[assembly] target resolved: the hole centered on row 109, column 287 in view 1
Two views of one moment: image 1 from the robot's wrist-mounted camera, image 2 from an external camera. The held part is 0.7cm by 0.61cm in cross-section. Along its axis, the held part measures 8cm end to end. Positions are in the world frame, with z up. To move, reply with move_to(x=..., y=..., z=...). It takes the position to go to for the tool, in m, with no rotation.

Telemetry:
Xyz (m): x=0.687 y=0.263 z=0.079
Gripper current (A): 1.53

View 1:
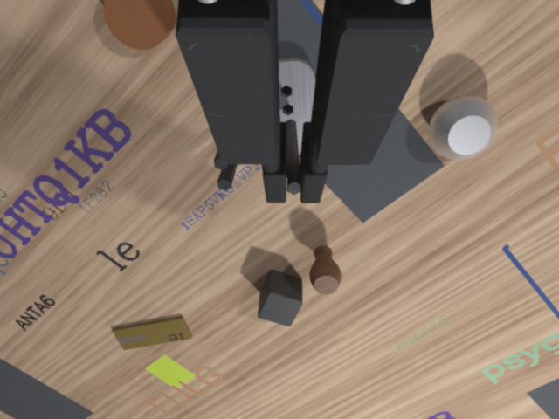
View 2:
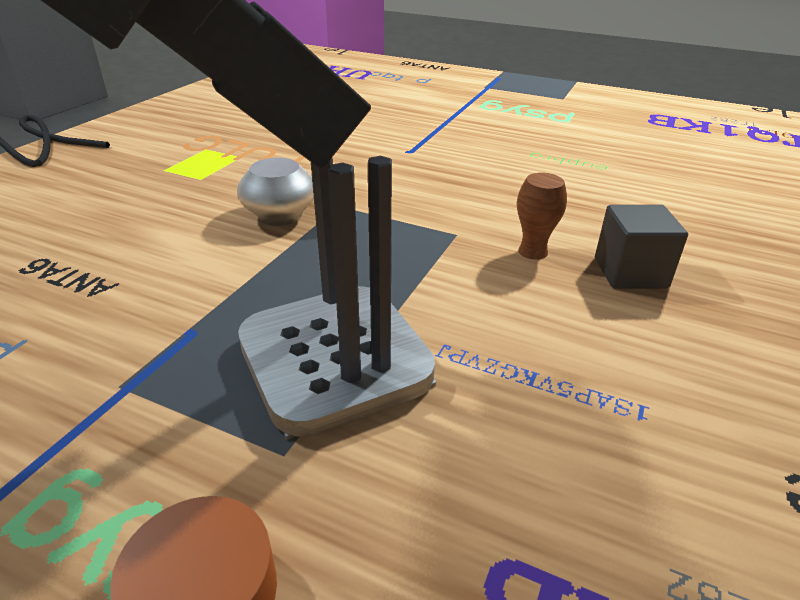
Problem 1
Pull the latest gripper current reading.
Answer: 1.53 A
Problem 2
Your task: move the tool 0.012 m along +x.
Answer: move_to(x=0.699, y=0.263, z=0.079)
